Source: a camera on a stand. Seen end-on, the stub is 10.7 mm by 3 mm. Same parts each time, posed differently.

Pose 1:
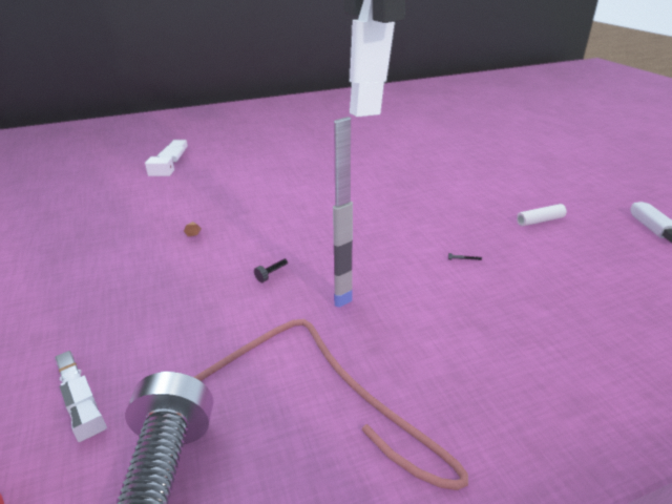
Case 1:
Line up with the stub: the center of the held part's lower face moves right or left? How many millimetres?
11.6 mm left
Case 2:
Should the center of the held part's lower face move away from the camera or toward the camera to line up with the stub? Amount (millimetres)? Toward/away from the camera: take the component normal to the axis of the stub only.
2.5 mm away
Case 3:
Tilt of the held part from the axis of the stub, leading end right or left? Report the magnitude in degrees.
4 degrees left
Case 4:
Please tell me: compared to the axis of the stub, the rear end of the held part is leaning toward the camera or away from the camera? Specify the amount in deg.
4 degrees away
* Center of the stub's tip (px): x=342, y=118
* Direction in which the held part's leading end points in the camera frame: [-0.07, 0.86, 0.51]
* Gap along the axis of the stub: 3.4 mm

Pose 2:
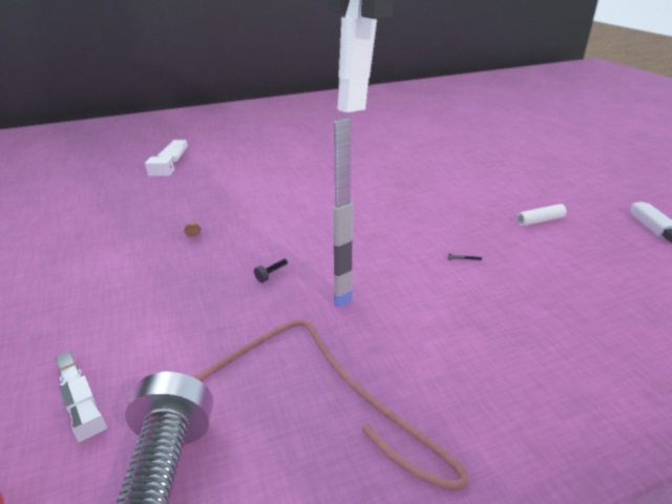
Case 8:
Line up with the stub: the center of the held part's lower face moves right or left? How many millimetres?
4.7 mm left
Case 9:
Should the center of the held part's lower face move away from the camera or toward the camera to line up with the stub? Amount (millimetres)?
3.9 mm toward
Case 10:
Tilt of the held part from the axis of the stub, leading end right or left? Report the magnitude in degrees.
5 degrees left
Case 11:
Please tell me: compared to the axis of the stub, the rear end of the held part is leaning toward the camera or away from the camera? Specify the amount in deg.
6 degrees away
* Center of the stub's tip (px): x=342, y=118
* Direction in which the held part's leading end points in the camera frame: [-0.08, 0.88, 0.47]
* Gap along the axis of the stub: 3.5 mm

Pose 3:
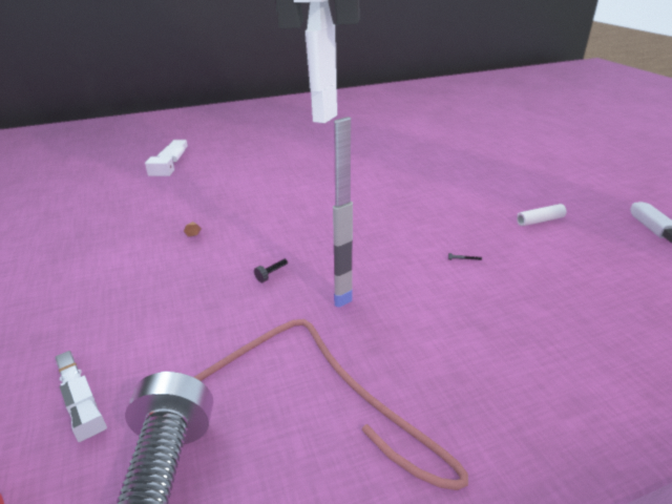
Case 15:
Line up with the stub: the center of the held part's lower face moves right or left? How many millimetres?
8.9 mm right
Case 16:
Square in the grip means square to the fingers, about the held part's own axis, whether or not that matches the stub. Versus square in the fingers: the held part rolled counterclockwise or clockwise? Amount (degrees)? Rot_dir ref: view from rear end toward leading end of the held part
20 degrees clockwise
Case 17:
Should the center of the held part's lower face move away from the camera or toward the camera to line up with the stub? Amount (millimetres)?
0.4 mm away
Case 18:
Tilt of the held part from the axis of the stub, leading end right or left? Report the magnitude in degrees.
2 degrees right
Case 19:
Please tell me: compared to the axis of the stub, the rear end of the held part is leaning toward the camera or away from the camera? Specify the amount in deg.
2 degrees away
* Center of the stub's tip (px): x=342, y=118
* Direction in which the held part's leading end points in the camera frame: [0.04, 0.85, 0.53]
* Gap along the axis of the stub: 0.4 mm
